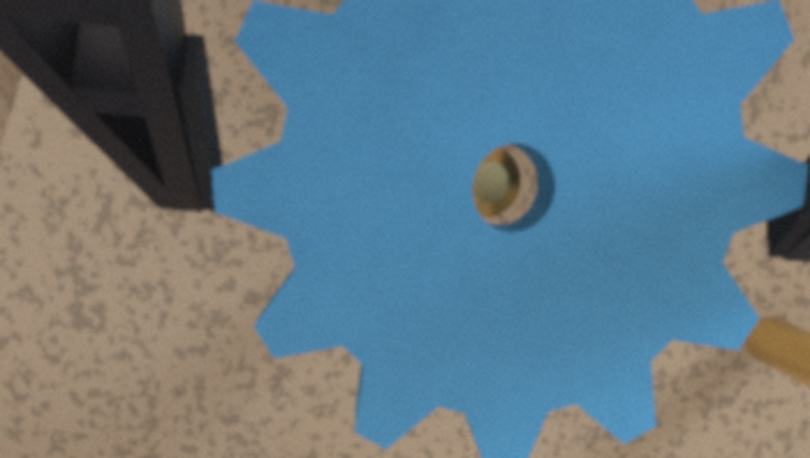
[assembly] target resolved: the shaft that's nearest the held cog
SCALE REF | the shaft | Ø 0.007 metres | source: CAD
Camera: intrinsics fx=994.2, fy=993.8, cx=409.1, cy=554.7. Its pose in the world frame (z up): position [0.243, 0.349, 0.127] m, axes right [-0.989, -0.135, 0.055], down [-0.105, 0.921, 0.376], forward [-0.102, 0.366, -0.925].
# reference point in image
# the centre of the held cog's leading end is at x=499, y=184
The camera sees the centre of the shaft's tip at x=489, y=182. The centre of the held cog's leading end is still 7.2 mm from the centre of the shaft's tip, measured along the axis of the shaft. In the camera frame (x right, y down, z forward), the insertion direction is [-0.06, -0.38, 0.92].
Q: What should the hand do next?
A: It's lined up and straight, so slide it straight on.

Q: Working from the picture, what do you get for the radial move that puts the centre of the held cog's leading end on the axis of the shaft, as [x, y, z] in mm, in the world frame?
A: [0.0, 0.0, 0.0]

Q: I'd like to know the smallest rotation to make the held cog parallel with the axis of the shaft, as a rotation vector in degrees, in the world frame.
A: [0, 0, 0]
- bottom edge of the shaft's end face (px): x=488, y=202
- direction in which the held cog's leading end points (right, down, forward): [-0.05, -0.38, 0.92]
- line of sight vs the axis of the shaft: 8°
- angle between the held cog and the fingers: 35°
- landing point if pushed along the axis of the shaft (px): x=489, y=182
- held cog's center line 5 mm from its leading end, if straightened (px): x=507, y=186
